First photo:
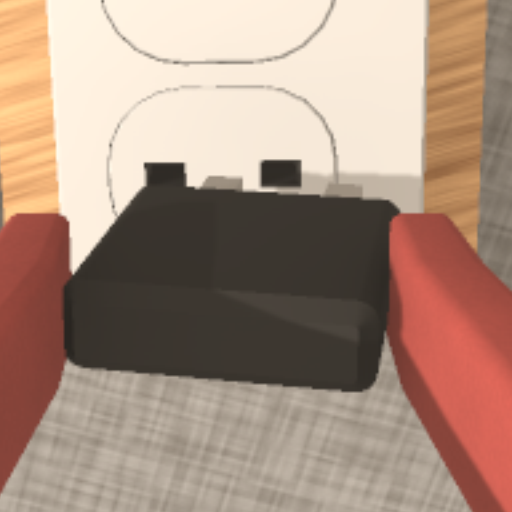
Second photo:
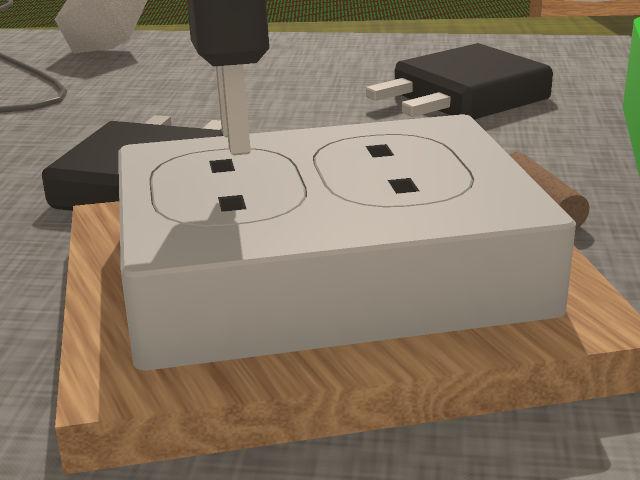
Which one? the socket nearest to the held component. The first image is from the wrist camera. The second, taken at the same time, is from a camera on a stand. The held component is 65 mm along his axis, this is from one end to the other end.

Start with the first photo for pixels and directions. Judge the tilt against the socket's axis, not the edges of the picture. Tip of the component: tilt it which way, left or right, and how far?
11° to the left
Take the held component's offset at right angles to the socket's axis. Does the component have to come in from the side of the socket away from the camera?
No
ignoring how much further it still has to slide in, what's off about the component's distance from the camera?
it's too close
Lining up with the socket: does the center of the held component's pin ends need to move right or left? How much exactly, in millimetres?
11 mm left
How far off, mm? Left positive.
-11 mm
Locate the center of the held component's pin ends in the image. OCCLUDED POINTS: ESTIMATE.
x=285, y=189
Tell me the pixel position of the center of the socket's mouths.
x=222, y=175
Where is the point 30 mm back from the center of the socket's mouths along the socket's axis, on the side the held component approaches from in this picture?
x=222, y=229
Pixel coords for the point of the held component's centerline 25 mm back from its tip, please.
x=262, y=238
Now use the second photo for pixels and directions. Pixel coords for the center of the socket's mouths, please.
x=226, y=183
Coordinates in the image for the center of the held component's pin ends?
x=235, y=143
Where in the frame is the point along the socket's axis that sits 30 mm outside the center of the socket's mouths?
x=217, y=58
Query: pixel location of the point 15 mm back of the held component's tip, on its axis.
x=229, y=73
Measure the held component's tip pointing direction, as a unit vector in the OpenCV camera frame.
[0.06, 0.96, 0.28]
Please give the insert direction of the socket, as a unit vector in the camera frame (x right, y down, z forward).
[0.02, 0.89, 0.46]
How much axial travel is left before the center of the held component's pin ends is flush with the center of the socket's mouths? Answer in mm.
14 mm
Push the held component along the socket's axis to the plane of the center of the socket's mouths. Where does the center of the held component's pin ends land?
x=239, y=203
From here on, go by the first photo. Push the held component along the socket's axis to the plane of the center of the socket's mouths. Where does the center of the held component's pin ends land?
x=281, y=166
